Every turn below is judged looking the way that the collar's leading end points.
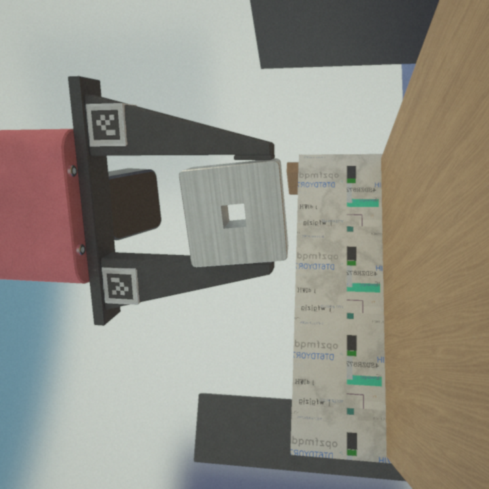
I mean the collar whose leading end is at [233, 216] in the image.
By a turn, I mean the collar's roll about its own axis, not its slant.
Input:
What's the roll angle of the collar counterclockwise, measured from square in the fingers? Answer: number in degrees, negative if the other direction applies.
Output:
-5
